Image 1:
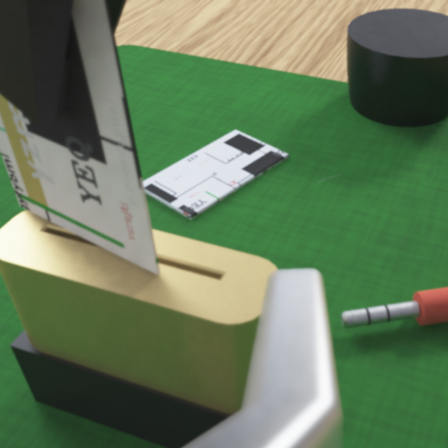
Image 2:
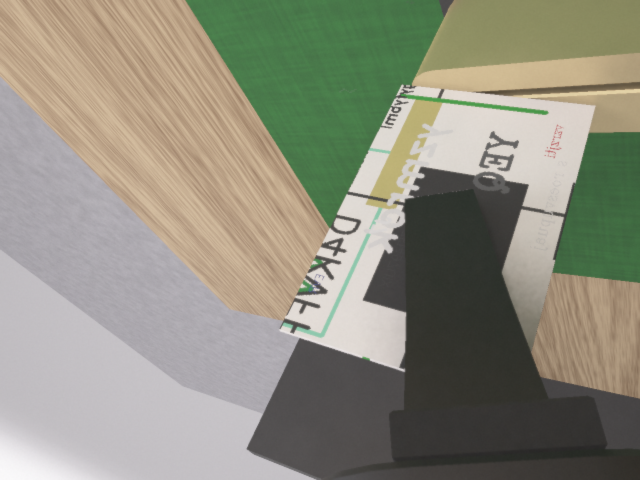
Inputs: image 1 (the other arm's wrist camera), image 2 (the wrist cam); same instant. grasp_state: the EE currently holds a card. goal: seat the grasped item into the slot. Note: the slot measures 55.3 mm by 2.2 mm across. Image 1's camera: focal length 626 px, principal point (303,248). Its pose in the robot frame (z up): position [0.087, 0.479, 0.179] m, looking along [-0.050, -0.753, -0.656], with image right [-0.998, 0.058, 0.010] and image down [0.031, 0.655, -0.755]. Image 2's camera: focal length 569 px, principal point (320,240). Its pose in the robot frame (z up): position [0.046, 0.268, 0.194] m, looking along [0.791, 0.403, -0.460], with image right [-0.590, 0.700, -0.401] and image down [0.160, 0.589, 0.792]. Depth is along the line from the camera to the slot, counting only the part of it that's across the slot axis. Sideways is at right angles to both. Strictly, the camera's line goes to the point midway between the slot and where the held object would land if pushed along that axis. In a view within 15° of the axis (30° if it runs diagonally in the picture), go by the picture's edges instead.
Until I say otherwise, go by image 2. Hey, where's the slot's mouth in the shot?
(543,92)

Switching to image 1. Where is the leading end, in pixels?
(86,238)

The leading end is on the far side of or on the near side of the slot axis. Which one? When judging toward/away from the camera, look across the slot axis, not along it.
far side

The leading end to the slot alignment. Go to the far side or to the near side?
near side

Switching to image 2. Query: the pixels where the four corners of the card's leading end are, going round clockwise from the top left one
(406,84), (589,104), (589,107), (406,87)

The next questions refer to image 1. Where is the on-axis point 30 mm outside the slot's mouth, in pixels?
(107,156)

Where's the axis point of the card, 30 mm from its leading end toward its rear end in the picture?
(59,144)

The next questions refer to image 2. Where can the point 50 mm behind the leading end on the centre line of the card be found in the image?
(438,233)

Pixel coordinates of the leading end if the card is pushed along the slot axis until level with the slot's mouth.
(492,94)

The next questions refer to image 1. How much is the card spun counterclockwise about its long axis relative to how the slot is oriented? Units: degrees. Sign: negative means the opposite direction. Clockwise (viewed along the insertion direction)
-12

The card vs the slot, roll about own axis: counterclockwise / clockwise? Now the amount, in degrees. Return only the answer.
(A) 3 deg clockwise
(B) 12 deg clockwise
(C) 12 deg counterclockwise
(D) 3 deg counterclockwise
B

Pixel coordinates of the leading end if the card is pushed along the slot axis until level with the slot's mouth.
(86,238)

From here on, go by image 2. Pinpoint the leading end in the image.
(492,95)

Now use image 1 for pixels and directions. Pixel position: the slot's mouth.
(129,250)
